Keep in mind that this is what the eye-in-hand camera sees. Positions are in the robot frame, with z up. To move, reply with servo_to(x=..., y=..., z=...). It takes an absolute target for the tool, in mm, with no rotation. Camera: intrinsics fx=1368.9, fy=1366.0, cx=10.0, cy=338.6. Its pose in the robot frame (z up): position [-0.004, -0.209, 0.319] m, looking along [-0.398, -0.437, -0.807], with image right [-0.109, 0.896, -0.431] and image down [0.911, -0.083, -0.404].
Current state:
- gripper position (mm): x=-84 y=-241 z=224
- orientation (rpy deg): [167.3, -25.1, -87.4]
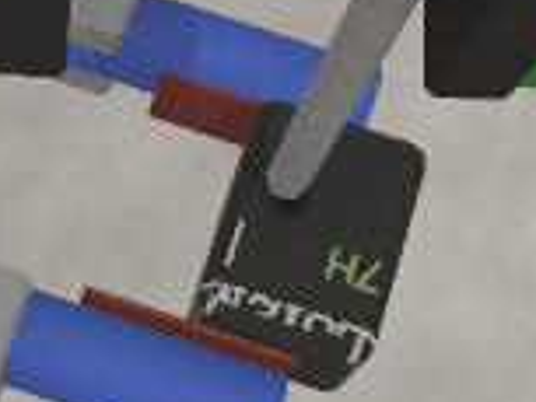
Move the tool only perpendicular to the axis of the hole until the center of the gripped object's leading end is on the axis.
servo_to(x=-84, y=-240, z=223)
